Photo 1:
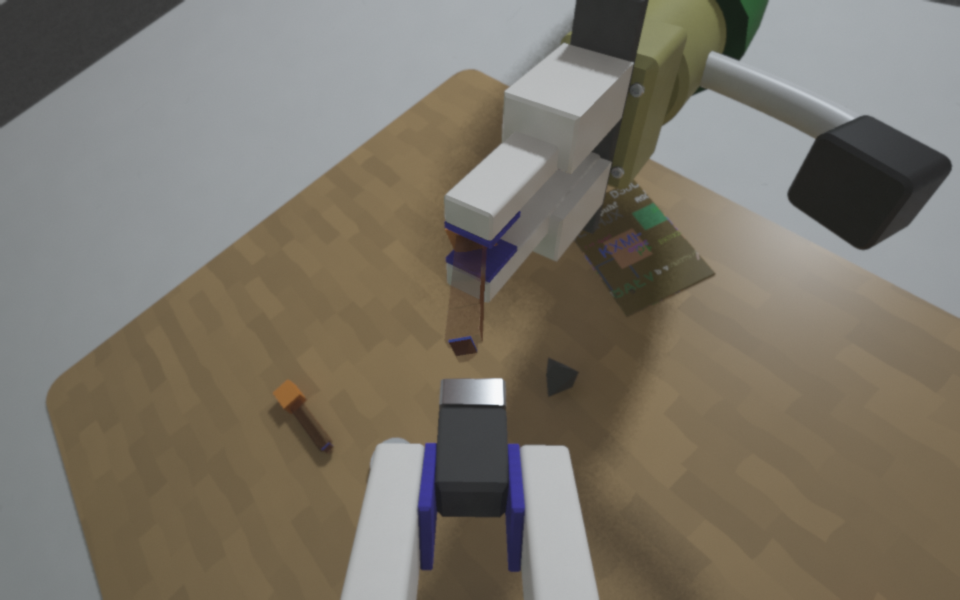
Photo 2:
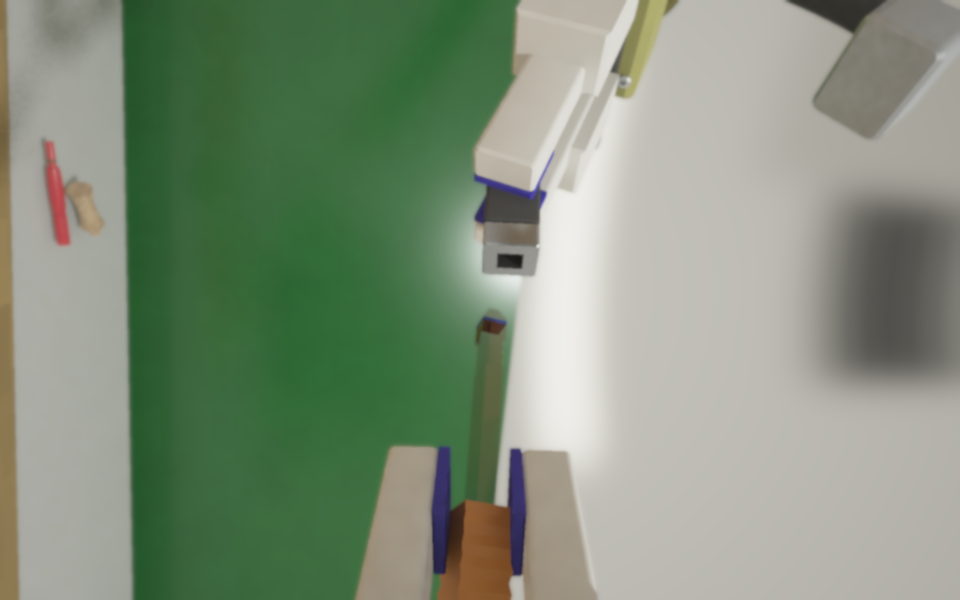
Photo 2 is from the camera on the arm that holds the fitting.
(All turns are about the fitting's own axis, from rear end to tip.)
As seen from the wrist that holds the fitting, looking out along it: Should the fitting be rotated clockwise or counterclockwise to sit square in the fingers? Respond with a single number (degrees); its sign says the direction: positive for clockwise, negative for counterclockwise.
-18

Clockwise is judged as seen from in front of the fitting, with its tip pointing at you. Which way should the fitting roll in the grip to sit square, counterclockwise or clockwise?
Clockwise

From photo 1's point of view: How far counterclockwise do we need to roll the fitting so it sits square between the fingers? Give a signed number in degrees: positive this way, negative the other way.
-18
